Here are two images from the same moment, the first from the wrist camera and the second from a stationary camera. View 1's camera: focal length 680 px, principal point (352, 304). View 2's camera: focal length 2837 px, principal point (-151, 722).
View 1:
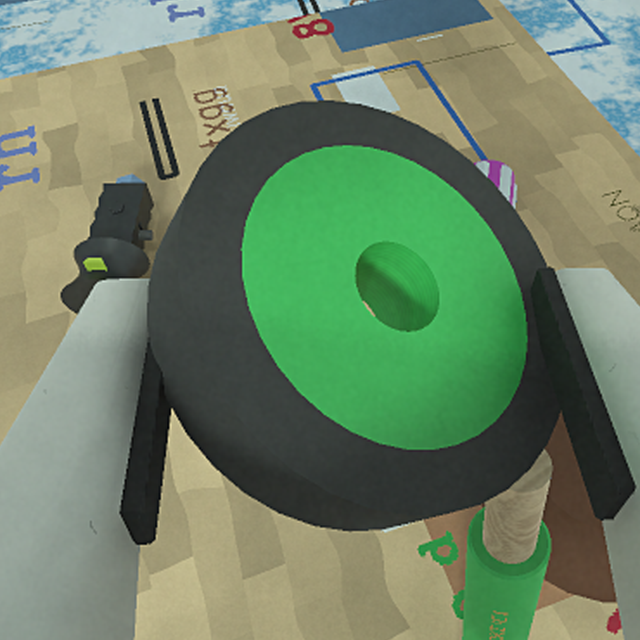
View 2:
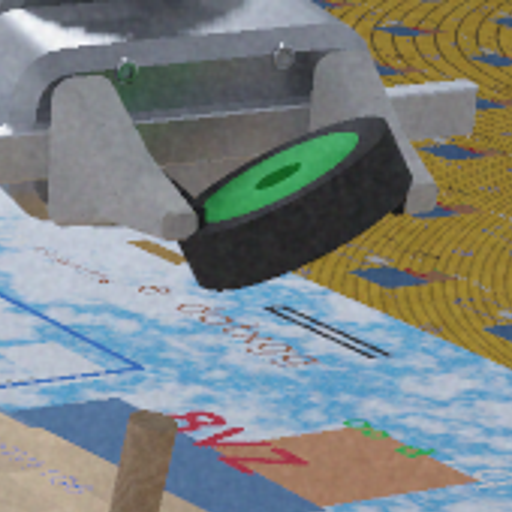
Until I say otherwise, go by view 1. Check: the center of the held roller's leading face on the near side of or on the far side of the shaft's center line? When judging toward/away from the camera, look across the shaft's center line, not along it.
near side
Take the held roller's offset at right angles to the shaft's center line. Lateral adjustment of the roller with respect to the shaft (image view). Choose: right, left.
Right
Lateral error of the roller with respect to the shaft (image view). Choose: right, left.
Left
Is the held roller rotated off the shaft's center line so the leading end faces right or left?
left
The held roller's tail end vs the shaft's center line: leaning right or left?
right
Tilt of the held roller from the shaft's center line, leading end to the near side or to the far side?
far side
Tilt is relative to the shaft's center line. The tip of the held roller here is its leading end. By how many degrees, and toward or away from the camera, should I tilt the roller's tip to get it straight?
15 degrees, toward the camera.
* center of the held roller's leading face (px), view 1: (343, 328)
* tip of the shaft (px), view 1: (520, 464)
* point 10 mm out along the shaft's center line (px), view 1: (525, 428)
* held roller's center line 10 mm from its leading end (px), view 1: (387, 294)
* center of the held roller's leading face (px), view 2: (304, 232)
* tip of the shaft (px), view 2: (153, 420)
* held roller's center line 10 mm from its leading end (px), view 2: (282, 186)
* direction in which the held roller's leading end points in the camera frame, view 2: [0.48, 0.82, 0.33]
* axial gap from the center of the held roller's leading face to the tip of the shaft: 39 mm
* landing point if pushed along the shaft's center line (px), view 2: (260, 417)
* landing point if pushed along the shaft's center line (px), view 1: (370, 492)
